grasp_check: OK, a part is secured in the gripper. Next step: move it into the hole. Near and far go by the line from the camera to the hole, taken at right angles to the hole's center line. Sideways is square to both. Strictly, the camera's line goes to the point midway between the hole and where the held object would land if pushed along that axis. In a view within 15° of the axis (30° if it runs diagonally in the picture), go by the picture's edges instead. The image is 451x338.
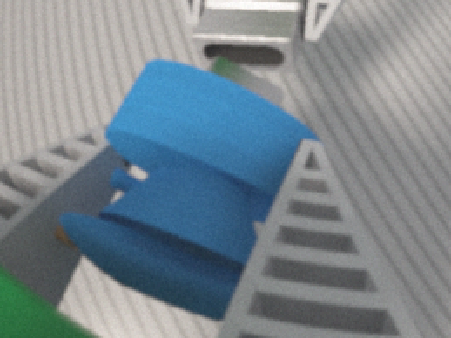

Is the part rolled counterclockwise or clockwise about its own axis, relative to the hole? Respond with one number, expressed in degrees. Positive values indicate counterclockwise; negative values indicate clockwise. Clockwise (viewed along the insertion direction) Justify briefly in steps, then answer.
Across its tip, its midline runs from (214, 59) to (282, 94)
Matched to the hole, that would run from (214, 72) to (285, 82)
So it's rolled about 30° clockwise
=> -30
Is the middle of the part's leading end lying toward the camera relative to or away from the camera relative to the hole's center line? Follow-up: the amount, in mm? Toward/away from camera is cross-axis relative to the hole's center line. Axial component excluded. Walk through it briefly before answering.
Tip at (248, 77), hole at (242, 55)
Gap along the axis ≈ 12.2 mm
Pushed straight in, it lands at (257, 46)
Its miss has a component of 13.0 px toward the camera
Scale that way ≈ 2.26 px/mm
Offset = 13.0 / 2.26 = 5.8 mm
=> Toward, 5.8 mm
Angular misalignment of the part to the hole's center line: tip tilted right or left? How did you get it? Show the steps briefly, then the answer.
Tip at (248, 77)
50 mm back along its center line: (183, 250)
If it were straight, that would be at (206, 258)
The difference has a component of 24.0 px left
At about 4.78 px/mm, that's 24.0 / 4.78 = 5.0 mm
Its rear end leans asin(5.0 / 50) = 6° that way, so its tip points right
=> Right
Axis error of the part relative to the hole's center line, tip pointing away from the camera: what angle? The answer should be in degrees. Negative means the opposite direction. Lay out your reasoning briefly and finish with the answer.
If it were straight, the part would be seen about 51° from end-on
It's seen about 51° from end-on
Its rear end leans 51 - 51 = 0°
=> 0
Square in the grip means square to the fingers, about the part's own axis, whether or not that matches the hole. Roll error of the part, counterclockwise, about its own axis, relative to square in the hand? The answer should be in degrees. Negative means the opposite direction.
-30
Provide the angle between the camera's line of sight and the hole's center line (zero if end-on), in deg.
48°
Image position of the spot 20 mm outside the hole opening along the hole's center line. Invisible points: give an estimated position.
(226, 107)
